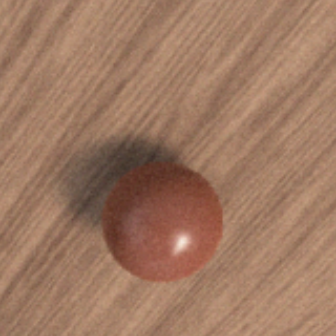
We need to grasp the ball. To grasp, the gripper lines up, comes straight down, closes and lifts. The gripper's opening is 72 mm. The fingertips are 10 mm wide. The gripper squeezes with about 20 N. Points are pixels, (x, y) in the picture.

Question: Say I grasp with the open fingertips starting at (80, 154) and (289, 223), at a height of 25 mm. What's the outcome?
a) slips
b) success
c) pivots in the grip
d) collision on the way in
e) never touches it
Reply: a
